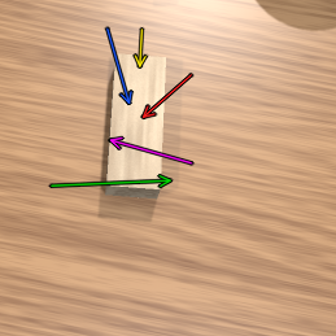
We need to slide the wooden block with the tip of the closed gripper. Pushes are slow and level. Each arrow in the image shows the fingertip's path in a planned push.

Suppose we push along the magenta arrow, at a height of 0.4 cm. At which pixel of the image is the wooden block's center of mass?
[136, 125]

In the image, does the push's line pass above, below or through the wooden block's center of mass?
Below it

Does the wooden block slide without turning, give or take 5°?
No.
